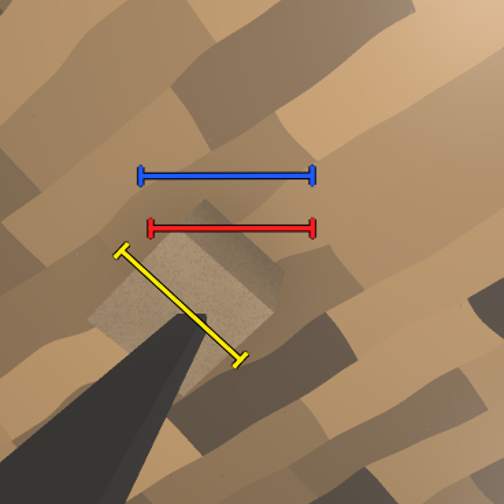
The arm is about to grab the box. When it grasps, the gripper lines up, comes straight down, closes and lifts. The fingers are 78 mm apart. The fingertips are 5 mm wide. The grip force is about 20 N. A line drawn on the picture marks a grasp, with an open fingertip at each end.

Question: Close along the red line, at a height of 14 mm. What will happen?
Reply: It slips out as the fingers close.
